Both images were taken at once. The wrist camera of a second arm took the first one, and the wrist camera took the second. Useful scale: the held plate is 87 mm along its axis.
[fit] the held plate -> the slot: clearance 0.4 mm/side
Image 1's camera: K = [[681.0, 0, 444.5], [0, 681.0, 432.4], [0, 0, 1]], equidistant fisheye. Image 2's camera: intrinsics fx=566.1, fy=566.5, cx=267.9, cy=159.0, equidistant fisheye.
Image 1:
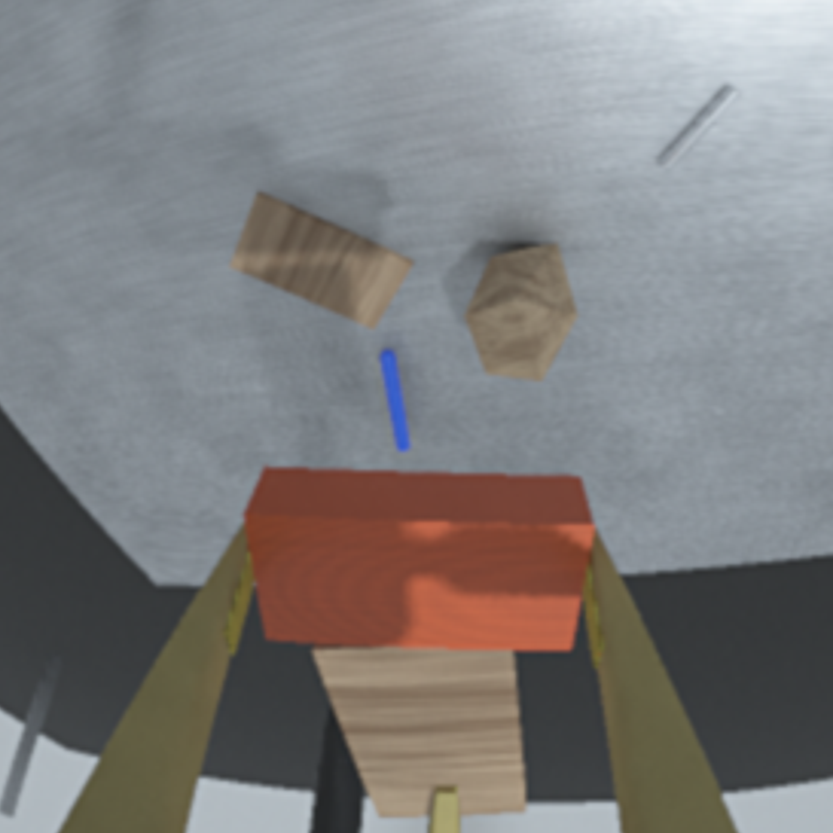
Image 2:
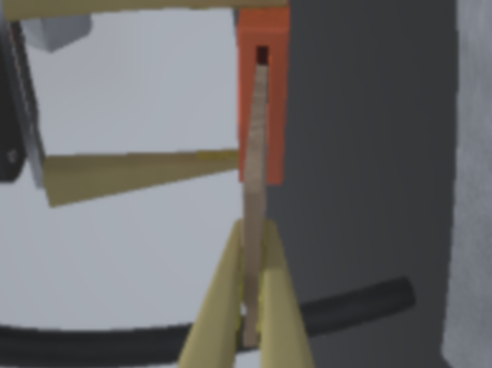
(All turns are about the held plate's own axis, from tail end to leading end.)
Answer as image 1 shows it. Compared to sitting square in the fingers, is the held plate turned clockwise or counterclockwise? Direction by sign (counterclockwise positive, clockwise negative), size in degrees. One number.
0
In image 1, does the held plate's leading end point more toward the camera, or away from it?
Toward
